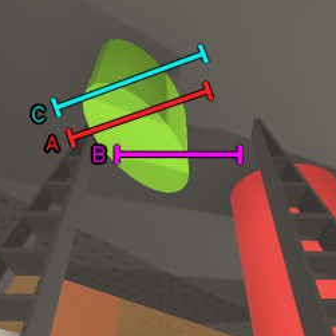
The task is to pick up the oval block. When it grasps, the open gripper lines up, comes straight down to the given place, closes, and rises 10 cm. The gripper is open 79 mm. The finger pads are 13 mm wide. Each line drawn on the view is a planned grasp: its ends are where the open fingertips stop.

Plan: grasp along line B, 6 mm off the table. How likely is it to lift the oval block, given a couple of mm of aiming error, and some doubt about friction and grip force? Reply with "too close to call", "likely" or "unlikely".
unlikely
